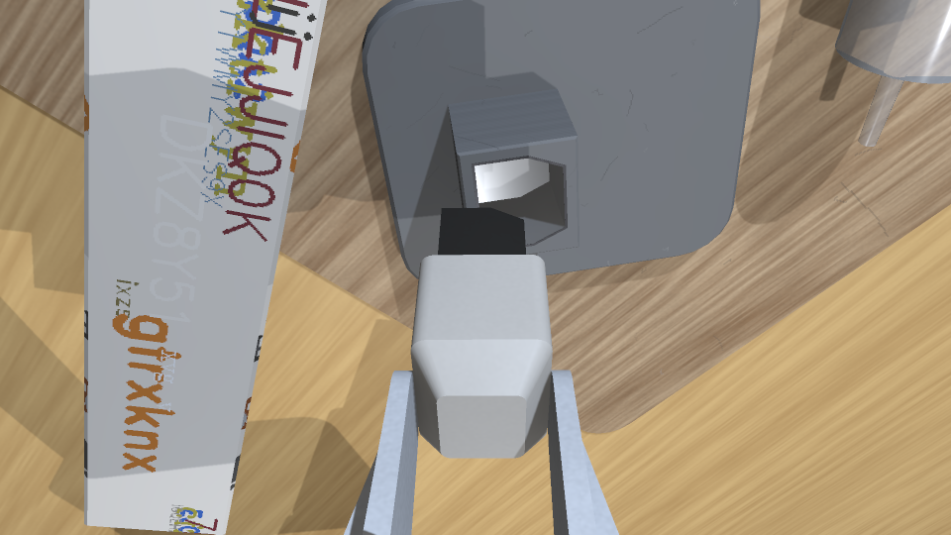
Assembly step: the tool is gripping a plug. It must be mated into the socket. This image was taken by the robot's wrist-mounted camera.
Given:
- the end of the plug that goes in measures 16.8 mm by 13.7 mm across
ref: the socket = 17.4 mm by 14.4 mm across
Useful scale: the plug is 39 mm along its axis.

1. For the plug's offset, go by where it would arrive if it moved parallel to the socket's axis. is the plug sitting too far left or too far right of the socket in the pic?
too far left
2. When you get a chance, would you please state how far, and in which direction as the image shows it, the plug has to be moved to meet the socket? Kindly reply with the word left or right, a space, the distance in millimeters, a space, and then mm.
right 8 mm
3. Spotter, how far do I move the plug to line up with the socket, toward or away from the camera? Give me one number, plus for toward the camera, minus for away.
+6 mm
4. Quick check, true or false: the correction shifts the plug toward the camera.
True
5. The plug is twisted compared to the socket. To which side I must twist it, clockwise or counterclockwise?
Counterclockwise
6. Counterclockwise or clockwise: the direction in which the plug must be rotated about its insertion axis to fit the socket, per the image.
counterclockwise
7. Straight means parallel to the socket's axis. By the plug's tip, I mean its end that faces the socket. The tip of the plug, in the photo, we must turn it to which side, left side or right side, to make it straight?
left
